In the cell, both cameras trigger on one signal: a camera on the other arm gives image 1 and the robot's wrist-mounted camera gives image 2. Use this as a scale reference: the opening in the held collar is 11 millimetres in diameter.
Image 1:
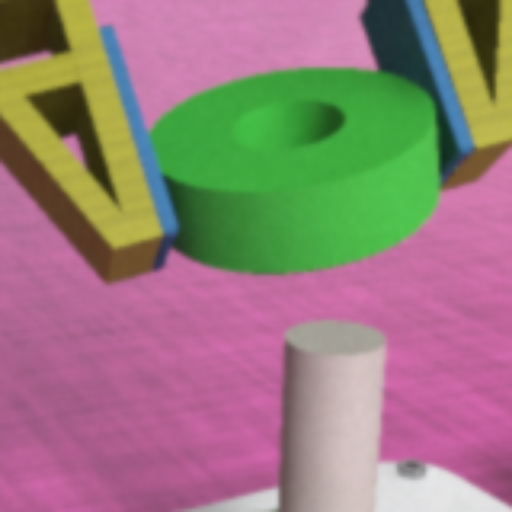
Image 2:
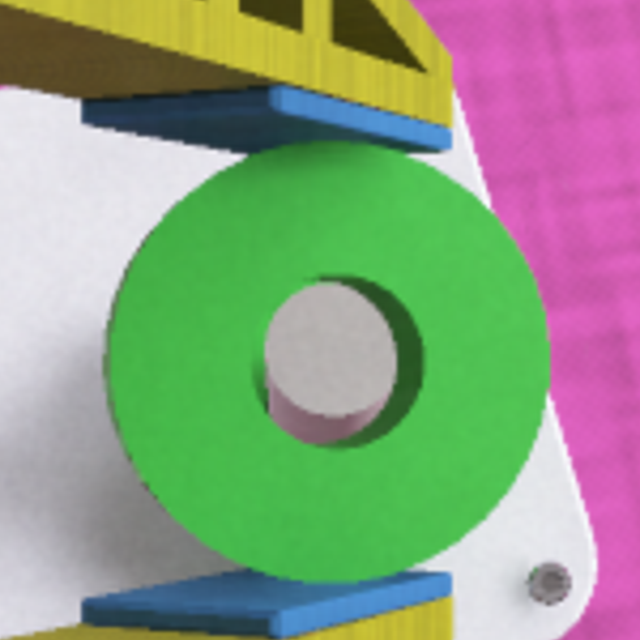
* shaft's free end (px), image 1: x=335, y=337
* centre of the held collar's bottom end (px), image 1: x=298, y=204
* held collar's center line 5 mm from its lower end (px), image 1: x=292, y=158
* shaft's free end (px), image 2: x=334, y=348
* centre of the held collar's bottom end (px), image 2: x=315, y=361
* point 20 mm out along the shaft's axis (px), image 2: x=340, y=279
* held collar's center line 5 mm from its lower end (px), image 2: x=328, y=361
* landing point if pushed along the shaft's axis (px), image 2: x=314, y=401
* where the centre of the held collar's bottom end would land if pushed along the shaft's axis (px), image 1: x=292, y=335
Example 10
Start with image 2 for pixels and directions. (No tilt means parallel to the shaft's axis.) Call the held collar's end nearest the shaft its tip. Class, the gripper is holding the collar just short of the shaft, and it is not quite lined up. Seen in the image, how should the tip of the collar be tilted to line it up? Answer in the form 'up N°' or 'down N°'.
down 12°
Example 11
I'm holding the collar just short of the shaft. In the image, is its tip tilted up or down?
Up
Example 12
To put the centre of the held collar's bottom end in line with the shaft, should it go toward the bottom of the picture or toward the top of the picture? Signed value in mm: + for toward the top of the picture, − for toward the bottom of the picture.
+4.1
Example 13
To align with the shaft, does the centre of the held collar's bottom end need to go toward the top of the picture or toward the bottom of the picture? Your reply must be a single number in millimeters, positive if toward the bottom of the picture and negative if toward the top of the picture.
-4.1
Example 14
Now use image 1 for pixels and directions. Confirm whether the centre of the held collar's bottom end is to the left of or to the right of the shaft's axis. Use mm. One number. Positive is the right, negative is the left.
-4.3
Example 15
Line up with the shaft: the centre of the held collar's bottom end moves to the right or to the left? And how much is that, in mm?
right, 4.3 mm
